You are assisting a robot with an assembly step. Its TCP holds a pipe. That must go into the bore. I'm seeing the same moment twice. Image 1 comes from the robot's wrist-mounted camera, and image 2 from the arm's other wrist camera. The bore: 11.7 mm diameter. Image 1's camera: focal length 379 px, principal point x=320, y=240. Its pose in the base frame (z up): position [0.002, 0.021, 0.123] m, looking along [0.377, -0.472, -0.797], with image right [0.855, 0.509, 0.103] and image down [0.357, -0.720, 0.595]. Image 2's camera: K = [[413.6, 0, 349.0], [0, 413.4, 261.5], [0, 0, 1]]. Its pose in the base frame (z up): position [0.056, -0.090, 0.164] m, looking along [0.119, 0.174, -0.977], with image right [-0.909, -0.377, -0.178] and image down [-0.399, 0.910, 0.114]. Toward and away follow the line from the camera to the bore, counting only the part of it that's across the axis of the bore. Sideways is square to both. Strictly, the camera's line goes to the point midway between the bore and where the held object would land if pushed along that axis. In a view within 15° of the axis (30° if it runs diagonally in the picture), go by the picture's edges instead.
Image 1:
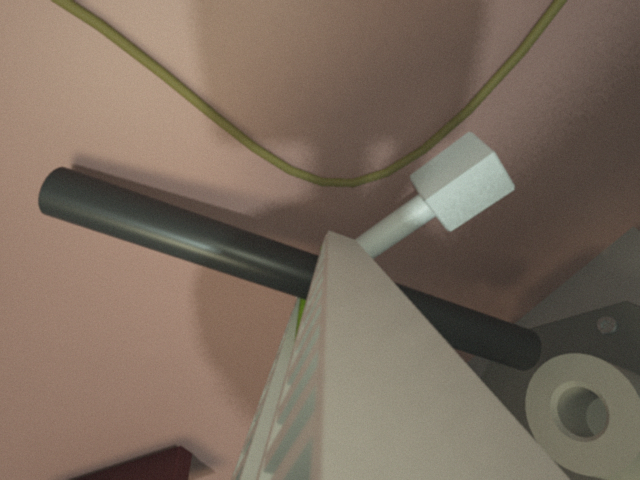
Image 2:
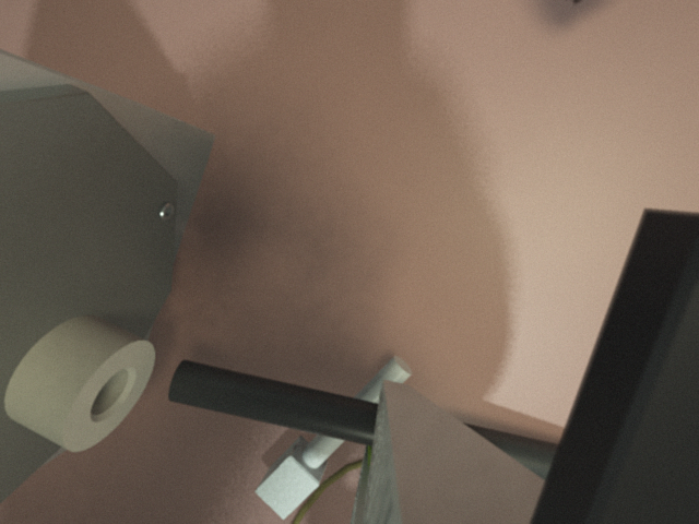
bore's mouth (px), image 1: x=577, y=410
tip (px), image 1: x=524, y=349
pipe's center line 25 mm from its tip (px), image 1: x=445, y=322
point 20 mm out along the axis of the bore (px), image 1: x=525, y=394
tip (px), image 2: x=178, y=380
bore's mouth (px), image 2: x=114, y=393
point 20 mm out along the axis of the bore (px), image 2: x=185, y=430
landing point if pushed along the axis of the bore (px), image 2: x=156, y=369
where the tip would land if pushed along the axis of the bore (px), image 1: x=540, y=355
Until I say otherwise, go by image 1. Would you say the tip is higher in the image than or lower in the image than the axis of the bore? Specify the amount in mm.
higher, 10.4 mm
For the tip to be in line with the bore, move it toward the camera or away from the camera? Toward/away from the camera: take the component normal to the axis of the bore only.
toward
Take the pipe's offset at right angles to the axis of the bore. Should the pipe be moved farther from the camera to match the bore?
No
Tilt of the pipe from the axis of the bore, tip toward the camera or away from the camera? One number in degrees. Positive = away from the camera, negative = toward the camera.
-13
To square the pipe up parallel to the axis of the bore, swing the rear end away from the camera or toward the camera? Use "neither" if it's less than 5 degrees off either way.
toward
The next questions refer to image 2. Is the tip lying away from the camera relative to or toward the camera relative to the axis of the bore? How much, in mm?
away, 13.1 mm
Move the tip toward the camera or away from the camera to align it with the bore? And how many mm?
toward, 13.1 mm
